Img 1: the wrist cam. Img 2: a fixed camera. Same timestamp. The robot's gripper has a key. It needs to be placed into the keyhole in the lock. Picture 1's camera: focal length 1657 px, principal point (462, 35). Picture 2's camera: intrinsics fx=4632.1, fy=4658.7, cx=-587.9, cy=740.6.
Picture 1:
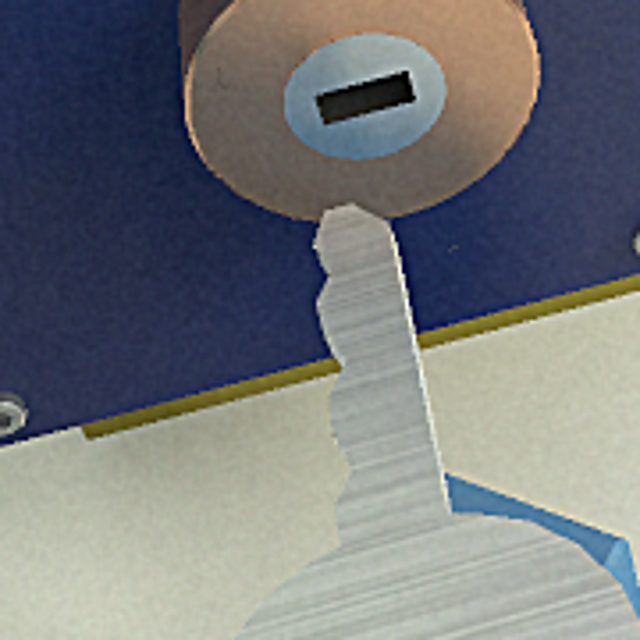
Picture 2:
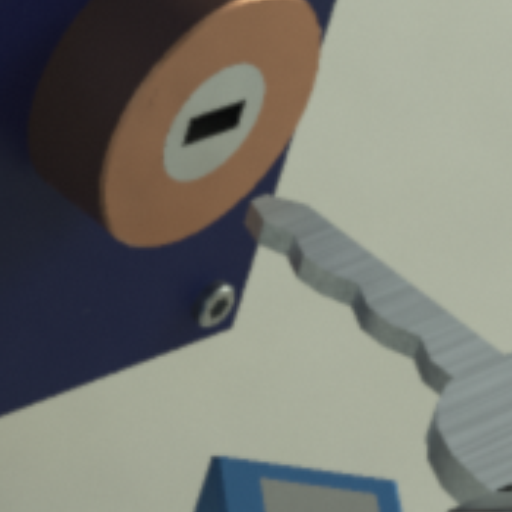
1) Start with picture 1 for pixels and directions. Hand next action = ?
Shift the key 3.4 mm right and 2.6 mm closer to the camera. Then guide it straight in.
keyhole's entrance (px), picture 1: (365, 98)
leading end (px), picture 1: (342, 219)
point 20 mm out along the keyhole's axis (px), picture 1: (401, 281)
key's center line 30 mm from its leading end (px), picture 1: (401, 560)
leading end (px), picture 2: (255, 208)
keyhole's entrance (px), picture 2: (213, 122)
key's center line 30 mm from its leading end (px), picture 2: (485, 385)
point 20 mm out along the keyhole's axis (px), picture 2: (361, 235)
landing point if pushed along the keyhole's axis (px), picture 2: (181, 151)
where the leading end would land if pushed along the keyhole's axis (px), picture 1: (327, 129)
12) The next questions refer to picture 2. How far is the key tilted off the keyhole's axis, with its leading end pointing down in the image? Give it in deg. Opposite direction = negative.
0.2
